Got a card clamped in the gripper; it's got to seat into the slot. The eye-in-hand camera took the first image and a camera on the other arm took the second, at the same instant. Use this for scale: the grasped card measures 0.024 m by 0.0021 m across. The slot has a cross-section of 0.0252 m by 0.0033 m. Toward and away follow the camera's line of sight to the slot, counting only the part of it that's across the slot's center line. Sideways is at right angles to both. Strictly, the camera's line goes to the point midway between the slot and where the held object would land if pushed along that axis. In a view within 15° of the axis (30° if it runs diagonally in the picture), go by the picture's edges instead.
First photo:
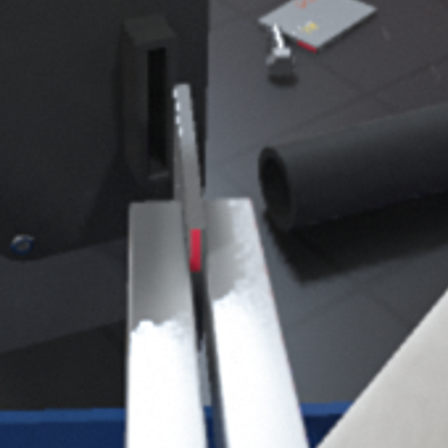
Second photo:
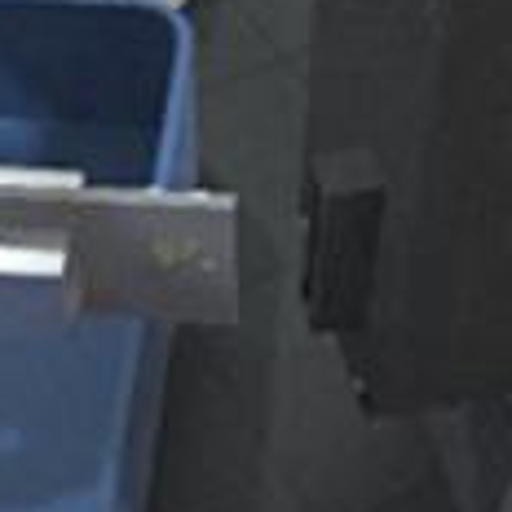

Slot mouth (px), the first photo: [158, 115]
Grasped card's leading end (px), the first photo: [180, 147]
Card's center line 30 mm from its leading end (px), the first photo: [194, 283]
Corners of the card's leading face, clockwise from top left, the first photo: [174, 84], [188, 83], [186, 204], [174, 204]
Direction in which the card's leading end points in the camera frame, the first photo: [-0.02, -0.66, 0.75]
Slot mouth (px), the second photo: [311, 251]
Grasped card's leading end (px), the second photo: [237, 263]
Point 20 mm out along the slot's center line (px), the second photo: [158, 278]
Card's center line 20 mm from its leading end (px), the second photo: [82, 255]
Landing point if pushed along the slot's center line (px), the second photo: [312, 250]
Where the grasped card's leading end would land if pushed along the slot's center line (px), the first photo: [159, 113]
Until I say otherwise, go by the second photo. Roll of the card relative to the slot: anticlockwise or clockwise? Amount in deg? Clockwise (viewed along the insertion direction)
0.0 degrees
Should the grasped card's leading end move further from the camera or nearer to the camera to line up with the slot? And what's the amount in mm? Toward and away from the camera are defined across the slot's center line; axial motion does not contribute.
Further, 0.4 mm
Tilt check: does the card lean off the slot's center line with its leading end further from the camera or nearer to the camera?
Nearer
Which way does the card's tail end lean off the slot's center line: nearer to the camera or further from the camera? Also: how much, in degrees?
Further, 11.6 degrees
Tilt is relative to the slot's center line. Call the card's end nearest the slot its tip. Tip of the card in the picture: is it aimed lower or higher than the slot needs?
lower
